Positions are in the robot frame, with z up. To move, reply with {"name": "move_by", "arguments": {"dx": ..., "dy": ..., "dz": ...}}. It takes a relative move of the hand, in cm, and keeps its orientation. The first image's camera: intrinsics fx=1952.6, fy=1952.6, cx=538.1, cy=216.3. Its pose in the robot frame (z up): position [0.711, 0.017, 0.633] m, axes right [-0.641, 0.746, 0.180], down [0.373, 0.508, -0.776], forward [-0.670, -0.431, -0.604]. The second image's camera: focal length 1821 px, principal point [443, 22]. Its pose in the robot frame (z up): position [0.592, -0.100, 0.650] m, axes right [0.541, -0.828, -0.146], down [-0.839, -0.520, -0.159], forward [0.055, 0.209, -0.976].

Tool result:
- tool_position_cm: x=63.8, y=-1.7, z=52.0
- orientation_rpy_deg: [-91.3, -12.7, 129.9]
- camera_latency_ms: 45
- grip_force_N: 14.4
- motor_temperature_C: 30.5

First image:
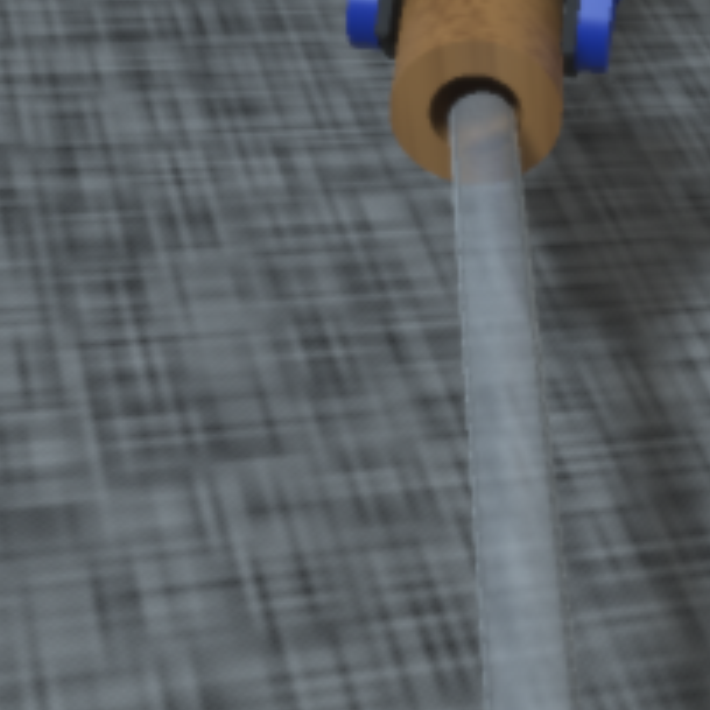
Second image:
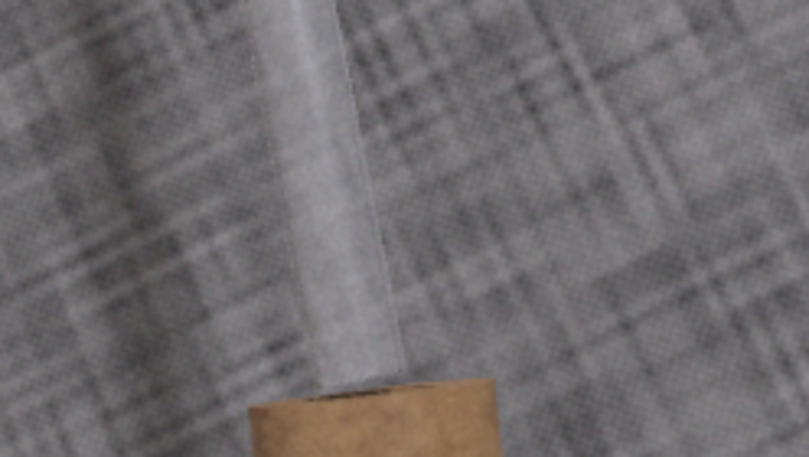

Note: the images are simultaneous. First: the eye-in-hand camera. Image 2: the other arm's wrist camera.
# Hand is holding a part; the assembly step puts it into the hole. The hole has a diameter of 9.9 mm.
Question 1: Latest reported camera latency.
45 ms
